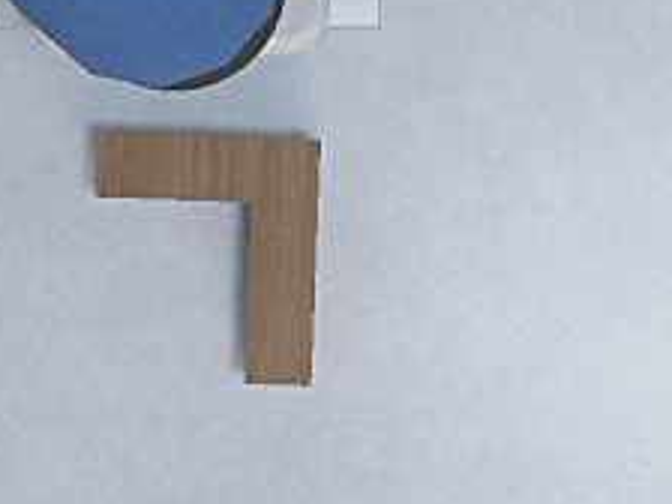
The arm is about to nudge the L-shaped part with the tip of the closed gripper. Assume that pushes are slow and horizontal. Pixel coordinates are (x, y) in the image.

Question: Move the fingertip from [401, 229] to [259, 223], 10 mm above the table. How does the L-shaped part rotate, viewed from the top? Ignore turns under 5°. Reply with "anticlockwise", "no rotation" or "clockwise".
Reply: no rotation

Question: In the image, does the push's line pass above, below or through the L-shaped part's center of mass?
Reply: Through it
